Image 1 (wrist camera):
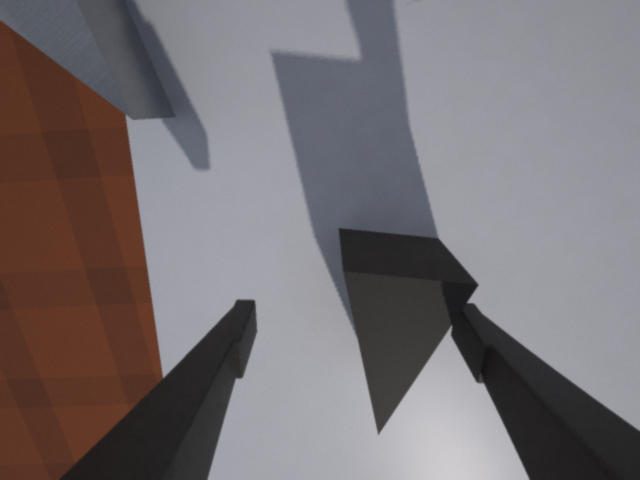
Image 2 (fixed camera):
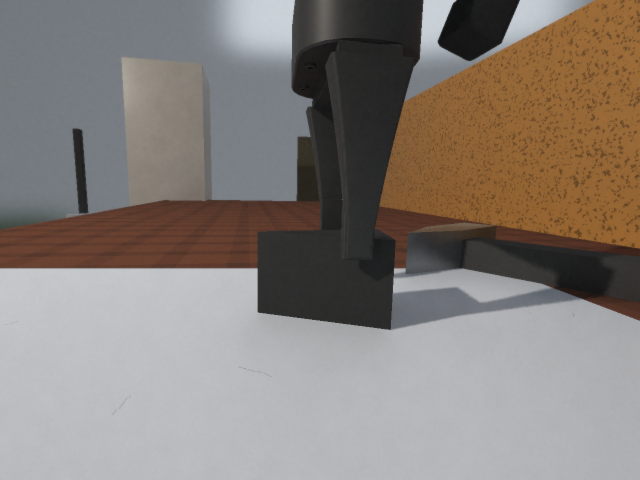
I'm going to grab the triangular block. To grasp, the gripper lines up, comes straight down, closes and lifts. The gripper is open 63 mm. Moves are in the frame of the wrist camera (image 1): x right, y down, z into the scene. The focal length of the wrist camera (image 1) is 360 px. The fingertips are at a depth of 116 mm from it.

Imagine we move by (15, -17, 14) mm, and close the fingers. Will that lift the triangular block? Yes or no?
Yes

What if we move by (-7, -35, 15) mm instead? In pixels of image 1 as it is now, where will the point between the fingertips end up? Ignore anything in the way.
(332, 213)

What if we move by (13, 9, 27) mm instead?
(381, 326)

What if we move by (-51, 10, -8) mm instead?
(184, 356)

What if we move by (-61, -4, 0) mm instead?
(165, 305)

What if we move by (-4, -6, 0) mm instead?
(341, 300)

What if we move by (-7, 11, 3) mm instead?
(333, 350)
